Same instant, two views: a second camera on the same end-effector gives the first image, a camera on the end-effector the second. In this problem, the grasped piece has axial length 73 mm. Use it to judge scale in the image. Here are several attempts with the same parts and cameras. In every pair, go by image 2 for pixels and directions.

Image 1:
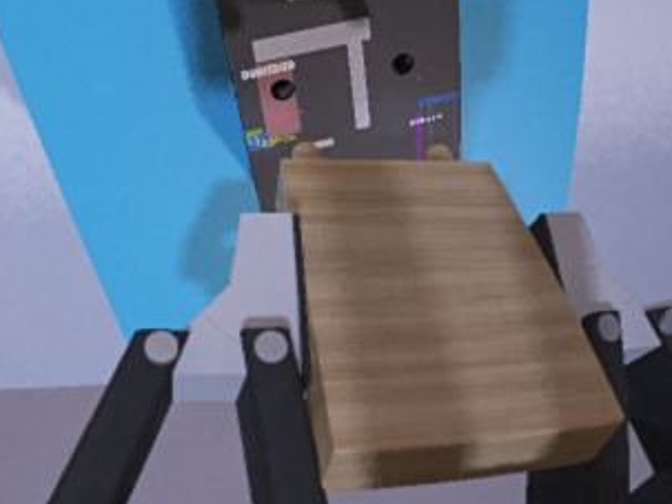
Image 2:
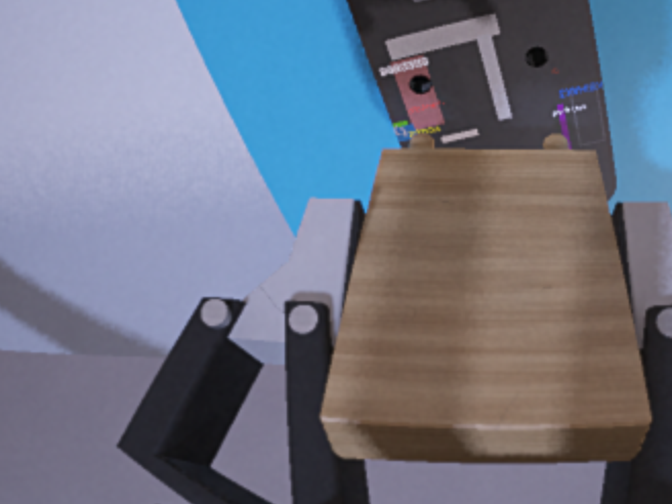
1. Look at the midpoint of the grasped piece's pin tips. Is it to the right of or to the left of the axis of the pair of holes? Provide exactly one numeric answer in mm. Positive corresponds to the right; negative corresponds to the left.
1.0
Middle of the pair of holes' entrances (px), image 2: [478, 70]

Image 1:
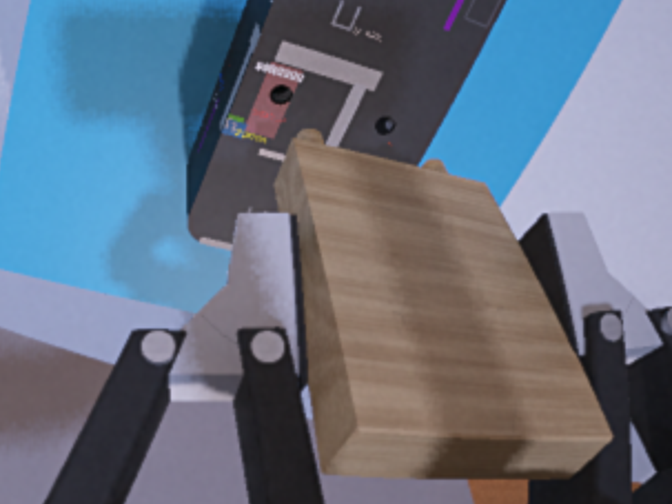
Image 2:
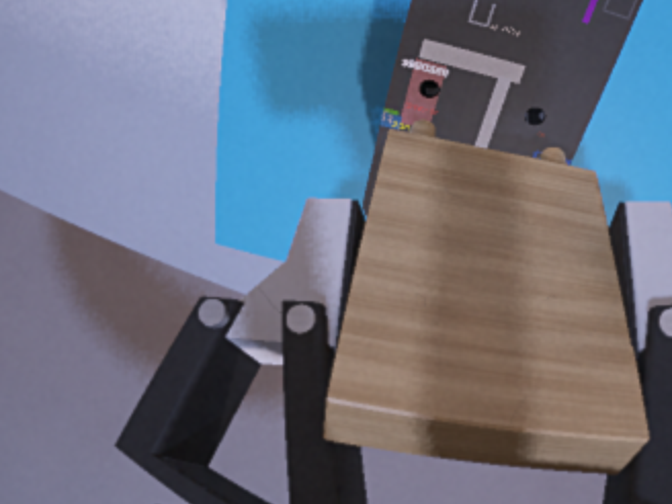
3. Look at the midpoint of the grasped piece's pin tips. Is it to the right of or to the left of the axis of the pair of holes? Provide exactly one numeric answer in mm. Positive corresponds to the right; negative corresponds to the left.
1.6
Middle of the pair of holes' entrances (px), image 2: [482, 102]

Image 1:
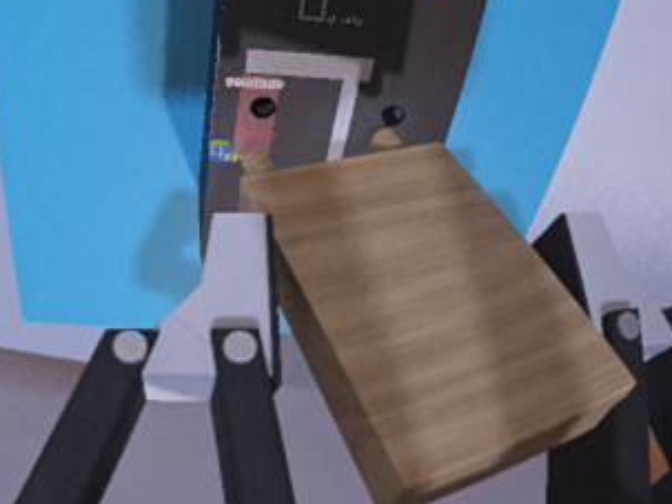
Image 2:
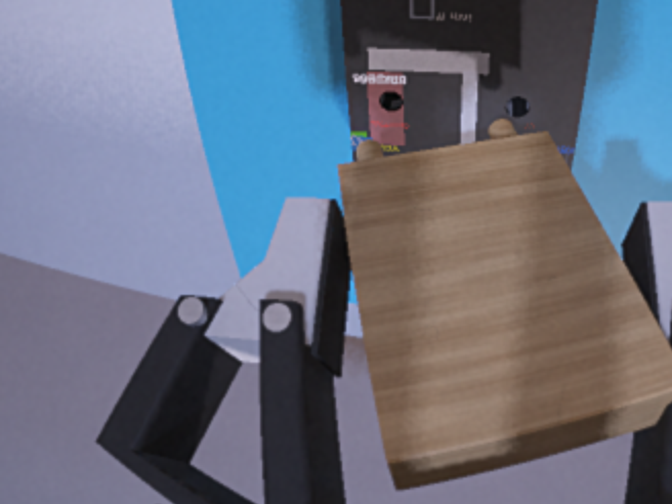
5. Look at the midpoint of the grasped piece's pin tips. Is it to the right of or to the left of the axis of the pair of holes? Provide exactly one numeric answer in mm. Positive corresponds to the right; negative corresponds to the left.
-3.4
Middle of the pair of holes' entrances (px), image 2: [454, 104]

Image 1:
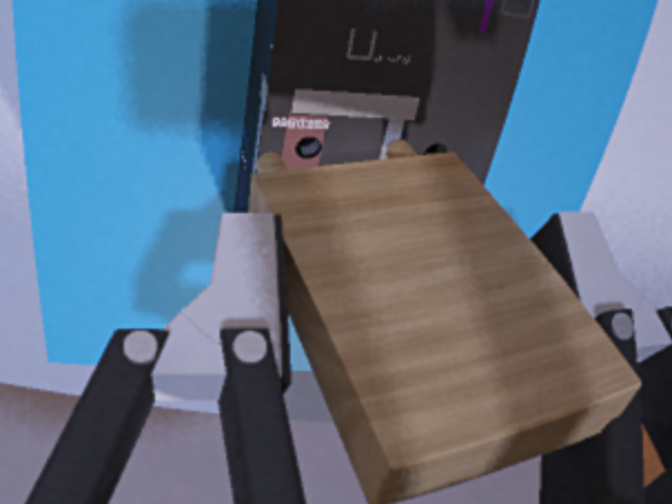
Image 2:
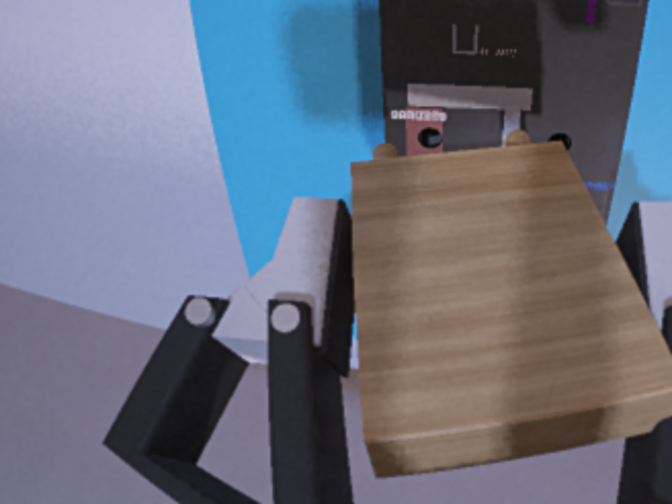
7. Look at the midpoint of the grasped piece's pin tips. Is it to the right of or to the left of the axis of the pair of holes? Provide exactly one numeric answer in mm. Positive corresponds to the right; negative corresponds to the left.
-9.7
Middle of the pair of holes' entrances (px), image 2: [494, 140]

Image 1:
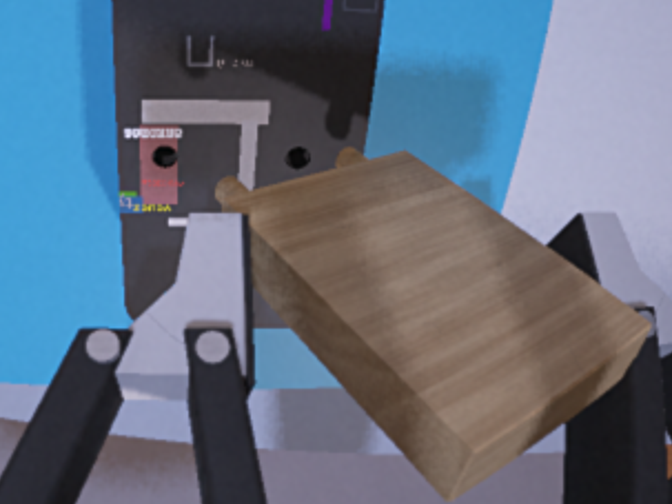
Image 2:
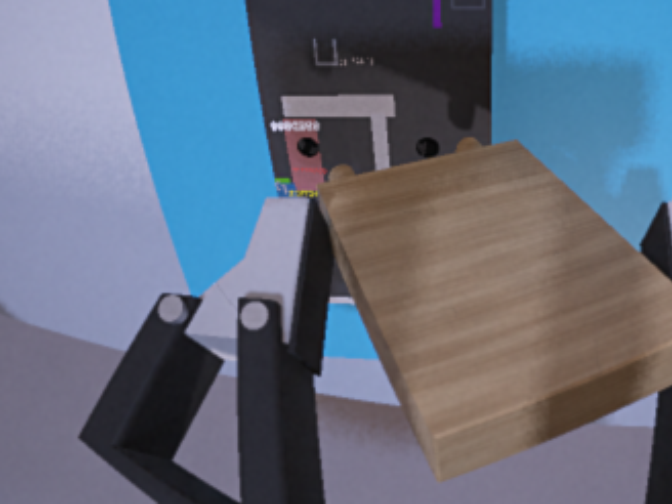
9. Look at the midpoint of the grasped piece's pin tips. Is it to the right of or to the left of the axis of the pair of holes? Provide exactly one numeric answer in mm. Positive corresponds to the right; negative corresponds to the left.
9.3
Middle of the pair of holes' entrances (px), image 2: [366, 147]
